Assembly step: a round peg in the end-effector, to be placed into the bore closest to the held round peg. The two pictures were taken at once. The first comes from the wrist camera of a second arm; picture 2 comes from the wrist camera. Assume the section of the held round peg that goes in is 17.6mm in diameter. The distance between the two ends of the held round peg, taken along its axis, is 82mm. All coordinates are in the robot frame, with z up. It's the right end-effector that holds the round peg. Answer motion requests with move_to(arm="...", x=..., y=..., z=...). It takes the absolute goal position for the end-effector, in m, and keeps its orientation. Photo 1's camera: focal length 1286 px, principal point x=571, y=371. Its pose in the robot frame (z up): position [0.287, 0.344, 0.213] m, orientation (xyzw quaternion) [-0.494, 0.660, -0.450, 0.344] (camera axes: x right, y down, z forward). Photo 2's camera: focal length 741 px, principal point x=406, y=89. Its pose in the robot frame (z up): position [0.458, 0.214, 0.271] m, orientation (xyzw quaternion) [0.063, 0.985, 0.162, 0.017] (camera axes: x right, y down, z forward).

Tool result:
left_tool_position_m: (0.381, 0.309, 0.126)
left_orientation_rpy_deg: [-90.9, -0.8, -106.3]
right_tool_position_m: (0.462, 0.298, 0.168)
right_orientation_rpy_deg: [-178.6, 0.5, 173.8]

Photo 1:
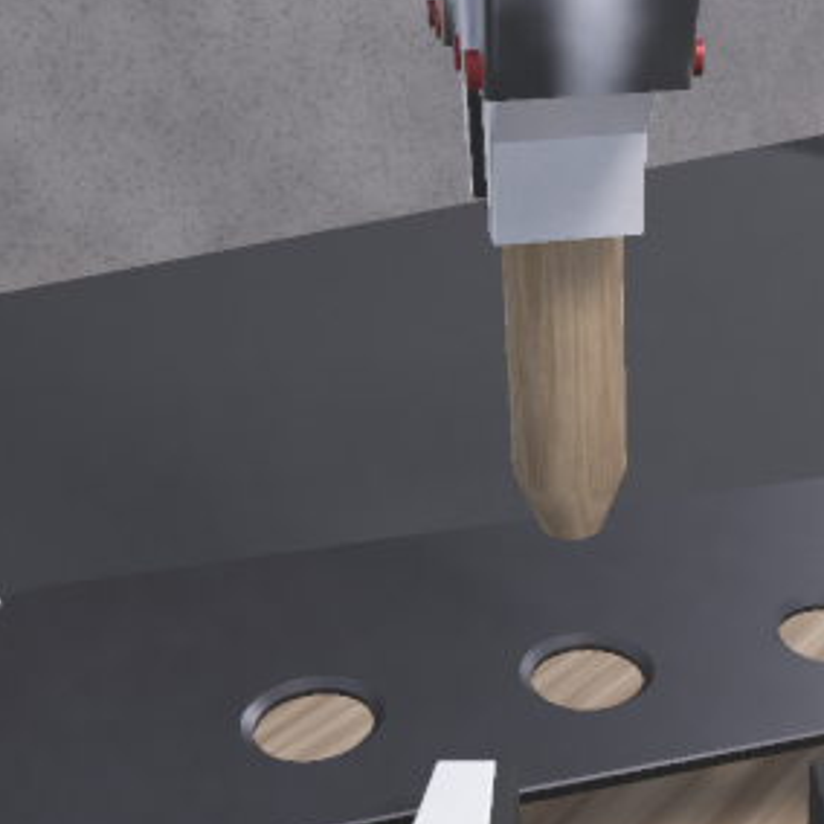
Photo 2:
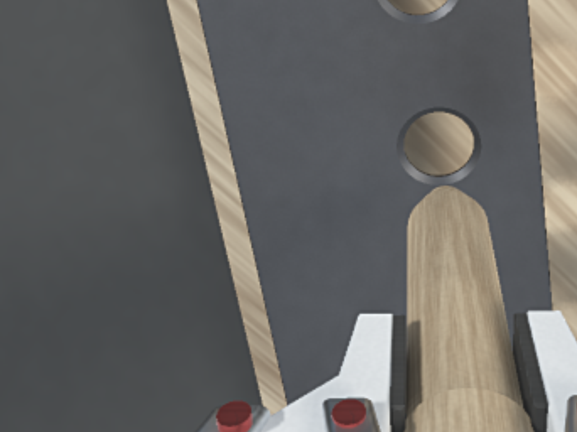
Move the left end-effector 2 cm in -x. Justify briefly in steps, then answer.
Now at (0.381, 0.309, 0.126)
Move by (-0.020, 0.000, 0.000)
x: 0.381 - 0.020 = 0.361
y: 0.309 + 0.000 = 0.309
z: 0.126 + 0.000 = 0.126
So: move_to(arm="left", x=0.361, y=0.309, z=0.126)
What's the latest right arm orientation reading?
[-178.6, 0.5, 173.8]
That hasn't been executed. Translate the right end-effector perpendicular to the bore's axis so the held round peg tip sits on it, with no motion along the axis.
move_to(arm="right", x=0.463, y=0.295, z=0.168)
